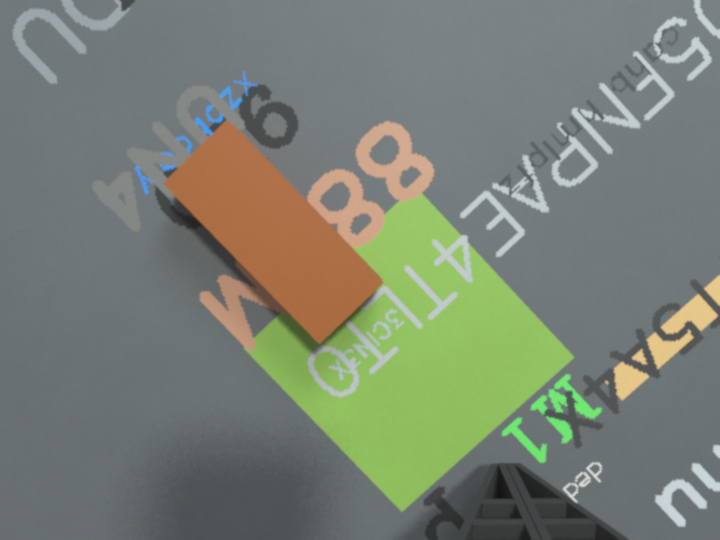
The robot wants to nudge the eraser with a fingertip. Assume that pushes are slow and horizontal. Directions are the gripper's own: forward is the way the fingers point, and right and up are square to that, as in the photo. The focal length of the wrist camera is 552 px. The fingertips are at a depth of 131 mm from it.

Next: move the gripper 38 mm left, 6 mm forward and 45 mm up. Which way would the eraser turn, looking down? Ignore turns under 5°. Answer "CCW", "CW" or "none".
none

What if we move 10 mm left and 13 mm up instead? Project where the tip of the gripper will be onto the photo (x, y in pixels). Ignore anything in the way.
(462, 440)
